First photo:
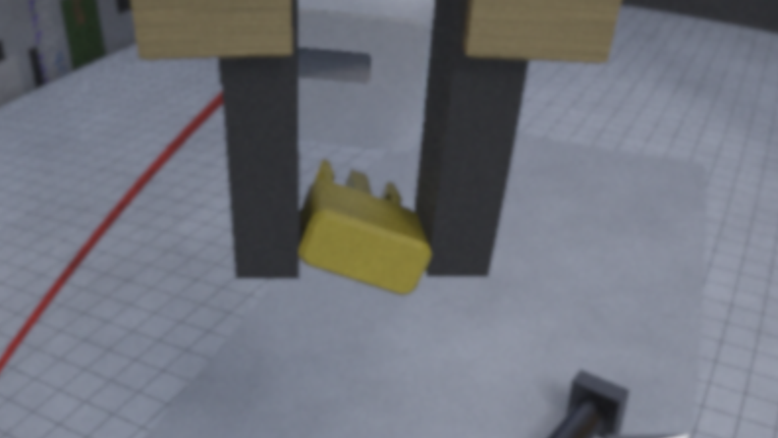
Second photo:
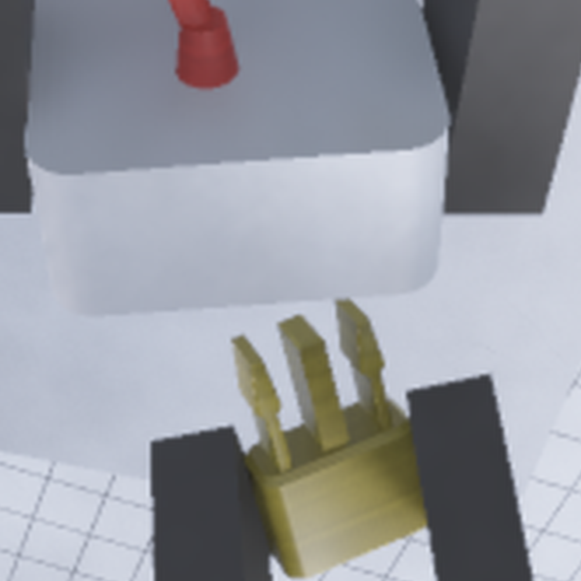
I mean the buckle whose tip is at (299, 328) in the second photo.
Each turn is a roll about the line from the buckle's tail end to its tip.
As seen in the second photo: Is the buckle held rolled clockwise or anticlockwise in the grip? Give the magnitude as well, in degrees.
Anticlockwise, 20°
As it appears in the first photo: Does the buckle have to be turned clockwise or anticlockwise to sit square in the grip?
Anticlockwise
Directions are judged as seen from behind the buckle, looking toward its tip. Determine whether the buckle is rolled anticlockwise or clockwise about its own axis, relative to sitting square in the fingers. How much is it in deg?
Clockwise, 20°
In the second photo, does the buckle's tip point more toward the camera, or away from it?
Toward
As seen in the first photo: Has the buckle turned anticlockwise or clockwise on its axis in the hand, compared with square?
Clockwise
